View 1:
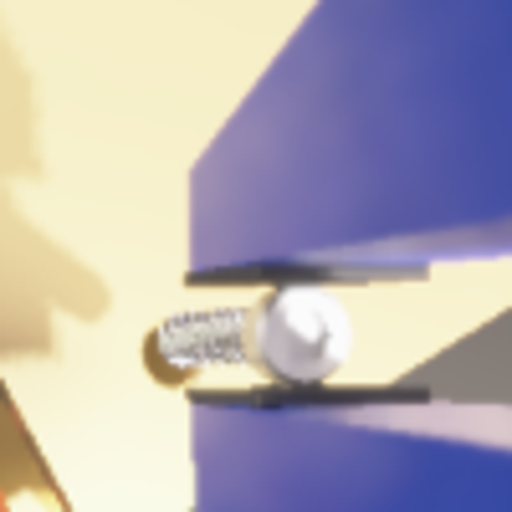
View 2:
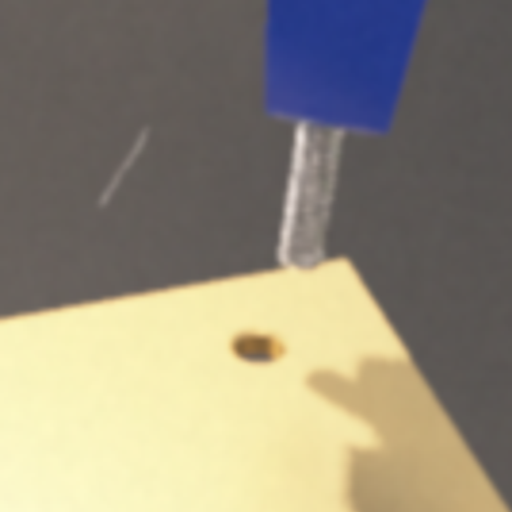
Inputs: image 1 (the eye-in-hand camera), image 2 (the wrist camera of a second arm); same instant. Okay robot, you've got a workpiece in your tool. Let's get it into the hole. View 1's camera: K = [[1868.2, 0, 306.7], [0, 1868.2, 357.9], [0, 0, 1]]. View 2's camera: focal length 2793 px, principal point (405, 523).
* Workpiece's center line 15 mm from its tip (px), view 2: (318, 145)
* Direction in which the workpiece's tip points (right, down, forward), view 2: [-0.16, 0.82, 0.55]
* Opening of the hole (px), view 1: (173, 354)
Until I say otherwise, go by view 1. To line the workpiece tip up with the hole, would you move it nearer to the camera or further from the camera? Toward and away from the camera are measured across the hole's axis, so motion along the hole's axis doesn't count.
Further
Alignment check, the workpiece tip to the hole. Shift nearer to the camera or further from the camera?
Further
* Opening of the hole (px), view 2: (258, 345)
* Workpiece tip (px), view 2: (300, 261)
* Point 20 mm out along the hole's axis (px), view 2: (264, 204)
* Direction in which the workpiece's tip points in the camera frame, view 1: [-0.38, -0.01, 0.93]
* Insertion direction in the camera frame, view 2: [-0.06, 0.76, 0.64]
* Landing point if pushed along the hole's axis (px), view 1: (130, 353)
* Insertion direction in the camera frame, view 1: [-0.45, 0.11, 0.89]
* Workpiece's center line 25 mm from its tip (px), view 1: (285, 336)
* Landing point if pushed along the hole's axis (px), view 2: (296, 350)
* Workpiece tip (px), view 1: (182, 337)
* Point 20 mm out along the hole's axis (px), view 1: (262, 328)
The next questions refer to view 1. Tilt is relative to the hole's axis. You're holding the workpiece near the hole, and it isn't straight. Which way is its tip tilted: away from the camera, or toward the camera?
away
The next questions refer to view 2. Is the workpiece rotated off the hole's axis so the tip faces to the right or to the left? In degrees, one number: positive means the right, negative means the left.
-5
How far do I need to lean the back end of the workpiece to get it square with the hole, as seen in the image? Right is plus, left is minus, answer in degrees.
-5°
